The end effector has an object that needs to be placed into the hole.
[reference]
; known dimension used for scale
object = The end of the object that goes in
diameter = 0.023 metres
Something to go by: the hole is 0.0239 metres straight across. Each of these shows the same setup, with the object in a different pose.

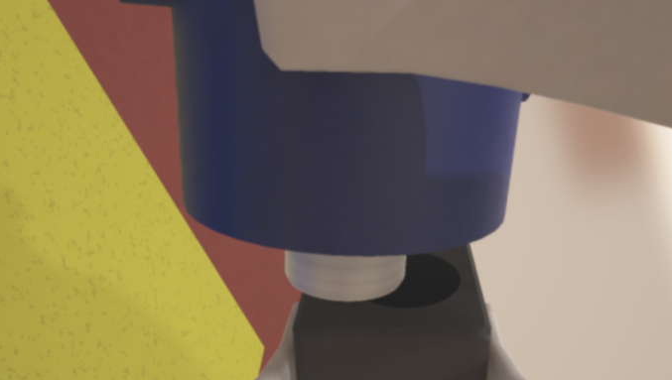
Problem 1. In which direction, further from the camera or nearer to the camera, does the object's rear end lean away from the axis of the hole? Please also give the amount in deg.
6 degrees further
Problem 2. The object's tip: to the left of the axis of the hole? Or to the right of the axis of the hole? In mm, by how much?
12 mm left
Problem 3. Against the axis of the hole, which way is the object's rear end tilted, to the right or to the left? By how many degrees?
4 degrees right
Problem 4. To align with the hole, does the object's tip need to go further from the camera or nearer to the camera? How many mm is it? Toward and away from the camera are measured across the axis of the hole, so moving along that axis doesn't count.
7 mm further
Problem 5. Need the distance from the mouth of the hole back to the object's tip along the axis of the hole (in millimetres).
5

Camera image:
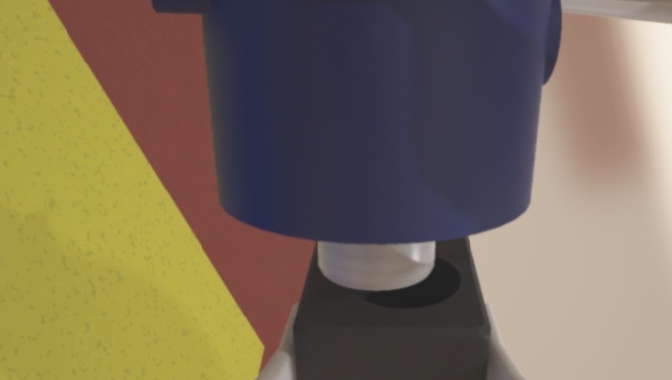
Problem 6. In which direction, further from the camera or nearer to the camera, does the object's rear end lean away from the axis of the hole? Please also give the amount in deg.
5 degrees further
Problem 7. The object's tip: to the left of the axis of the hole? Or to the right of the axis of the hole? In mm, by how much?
6 mm left
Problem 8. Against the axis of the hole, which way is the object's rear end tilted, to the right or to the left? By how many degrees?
0 degrees
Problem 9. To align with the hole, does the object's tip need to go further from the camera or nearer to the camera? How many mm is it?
4 mm further
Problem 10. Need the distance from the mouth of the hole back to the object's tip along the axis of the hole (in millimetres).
5

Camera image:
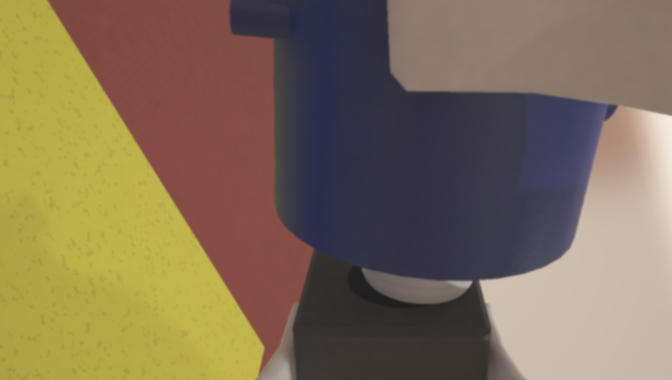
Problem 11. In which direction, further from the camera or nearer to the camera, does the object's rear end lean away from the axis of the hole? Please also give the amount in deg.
1 degree nearer
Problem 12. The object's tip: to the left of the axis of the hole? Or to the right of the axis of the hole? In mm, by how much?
3 mm right
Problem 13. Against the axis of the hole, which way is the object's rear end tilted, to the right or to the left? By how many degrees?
4 degrees right
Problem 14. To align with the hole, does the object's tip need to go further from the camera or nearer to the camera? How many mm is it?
1 mm further
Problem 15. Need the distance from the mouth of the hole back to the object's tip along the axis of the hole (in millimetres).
1

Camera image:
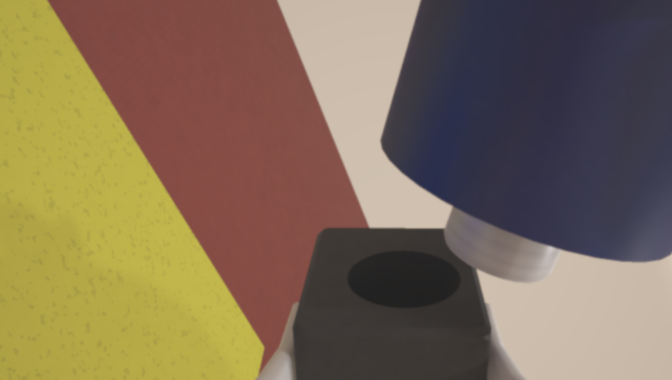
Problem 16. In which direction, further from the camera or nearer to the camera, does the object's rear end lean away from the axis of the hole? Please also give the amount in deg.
2 degrees further
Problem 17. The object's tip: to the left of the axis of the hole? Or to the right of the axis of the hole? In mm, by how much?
19 mm right
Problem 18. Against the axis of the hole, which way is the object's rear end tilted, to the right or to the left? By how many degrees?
16 degrees right
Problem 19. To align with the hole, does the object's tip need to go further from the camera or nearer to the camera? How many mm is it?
0 mm
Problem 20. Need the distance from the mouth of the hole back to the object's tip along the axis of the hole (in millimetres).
7

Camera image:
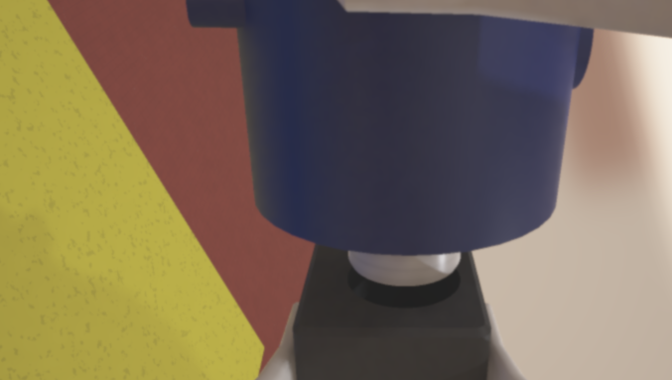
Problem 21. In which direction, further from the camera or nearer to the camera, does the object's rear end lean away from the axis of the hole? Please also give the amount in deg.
0 degrees
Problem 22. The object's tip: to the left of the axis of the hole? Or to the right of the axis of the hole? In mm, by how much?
0 mm
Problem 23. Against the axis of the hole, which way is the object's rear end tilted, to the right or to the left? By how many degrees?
0 degrees
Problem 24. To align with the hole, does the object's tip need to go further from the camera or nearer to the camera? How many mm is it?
0 mm
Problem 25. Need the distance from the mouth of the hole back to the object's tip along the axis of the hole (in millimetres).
4

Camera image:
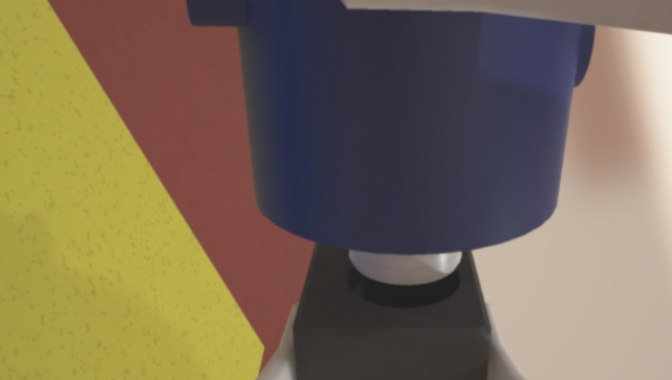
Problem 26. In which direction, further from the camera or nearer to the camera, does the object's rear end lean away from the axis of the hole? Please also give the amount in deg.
0 degrees
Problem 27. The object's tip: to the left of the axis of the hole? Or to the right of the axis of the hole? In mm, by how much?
0 mm
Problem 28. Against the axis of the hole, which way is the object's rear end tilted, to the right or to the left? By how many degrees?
0 degrees
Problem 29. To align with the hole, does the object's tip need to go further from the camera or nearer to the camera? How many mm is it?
0 mm
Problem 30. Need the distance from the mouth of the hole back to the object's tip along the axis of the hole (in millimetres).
5

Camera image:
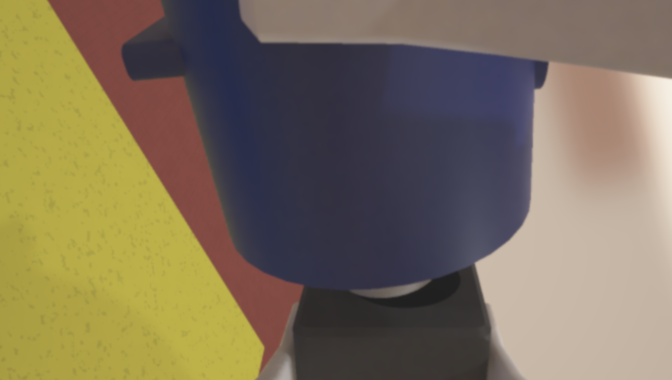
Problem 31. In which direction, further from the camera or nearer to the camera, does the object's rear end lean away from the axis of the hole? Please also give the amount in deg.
7 degrees nearer
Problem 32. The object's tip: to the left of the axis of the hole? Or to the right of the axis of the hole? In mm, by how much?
3 mm left
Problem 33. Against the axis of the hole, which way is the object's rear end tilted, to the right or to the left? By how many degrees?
6 degrees left
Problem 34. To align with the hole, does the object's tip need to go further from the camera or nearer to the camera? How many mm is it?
0 mm
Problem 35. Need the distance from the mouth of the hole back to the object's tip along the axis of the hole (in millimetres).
3

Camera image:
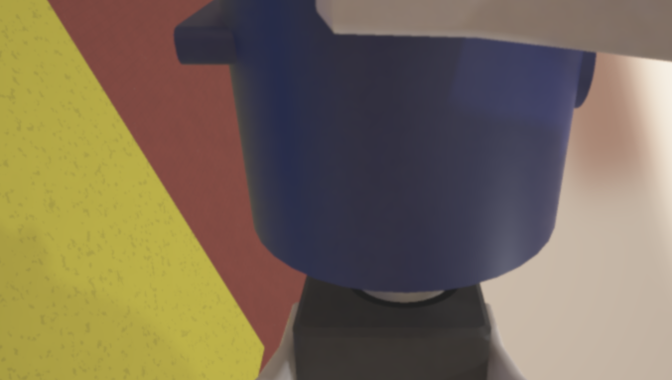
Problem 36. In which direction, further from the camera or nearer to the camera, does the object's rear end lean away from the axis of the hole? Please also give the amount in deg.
6 degrees nearer
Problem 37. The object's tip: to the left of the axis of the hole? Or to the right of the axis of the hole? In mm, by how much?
0 mm
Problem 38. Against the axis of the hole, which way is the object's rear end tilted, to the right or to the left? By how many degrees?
1 degree left
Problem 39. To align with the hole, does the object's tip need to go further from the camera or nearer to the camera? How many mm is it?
0 mm
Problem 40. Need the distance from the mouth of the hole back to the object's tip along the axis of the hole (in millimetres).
2
